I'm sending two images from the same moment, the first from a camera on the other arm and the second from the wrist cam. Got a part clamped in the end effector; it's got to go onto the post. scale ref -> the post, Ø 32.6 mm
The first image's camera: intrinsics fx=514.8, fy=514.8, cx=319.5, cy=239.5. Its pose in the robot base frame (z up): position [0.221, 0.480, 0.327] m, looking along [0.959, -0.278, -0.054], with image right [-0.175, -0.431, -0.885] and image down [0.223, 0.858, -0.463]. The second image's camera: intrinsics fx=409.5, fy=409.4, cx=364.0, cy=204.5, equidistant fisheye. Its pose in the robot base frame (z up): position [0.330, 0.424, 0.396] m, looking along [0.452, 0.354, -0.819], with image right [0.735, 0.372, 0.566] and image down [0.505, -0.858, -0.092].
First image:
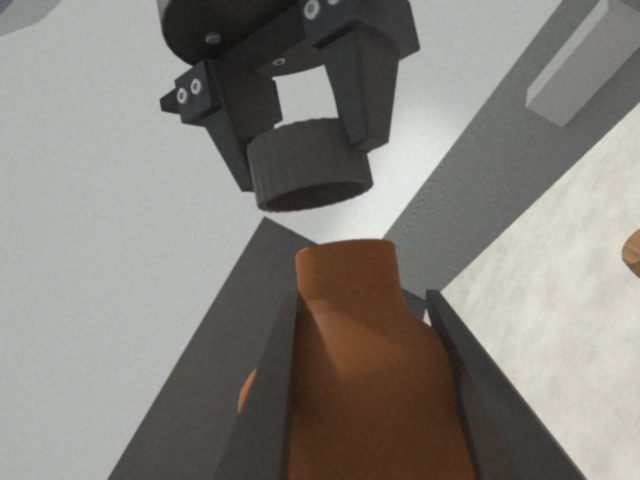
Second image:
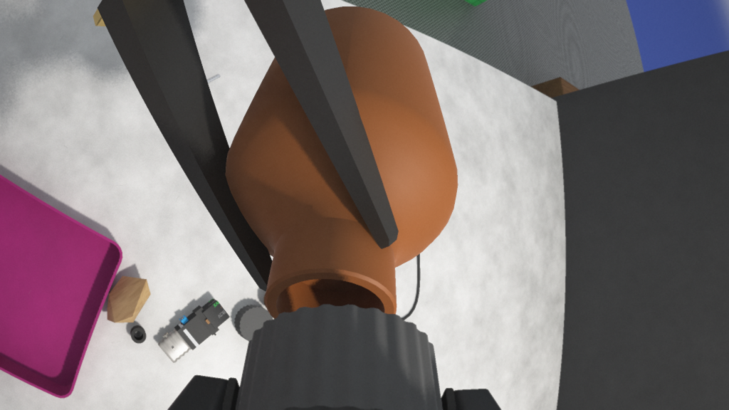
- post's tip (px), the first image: (344, 249)
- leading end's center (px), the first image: (315, 197)
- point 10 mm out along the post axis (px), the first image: (341, 220)
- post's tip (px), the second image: (330, 311)
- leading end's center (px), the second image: (341, 363)
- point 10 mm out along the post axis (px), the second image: (327, 347)
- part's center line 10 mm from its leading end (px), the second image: (339, 406)
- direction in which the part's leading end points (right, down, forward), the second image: [-0.01, -0.59, 0.81]
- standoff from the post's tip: 1.75 cm
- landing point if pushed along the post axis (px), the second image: (344, 294)
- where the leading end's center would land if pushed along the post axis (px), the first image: (321, 249)
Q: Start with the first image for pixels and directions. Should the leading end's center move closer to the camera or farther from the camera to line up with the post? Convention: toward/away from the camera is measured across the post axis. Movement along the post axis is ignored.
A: farther
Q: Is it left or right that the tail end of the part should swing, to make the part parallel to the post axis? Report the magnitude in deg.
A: 5° right
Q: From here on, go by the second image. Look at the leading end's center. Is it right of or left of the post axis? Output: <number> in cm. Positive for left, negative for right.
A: -0.32
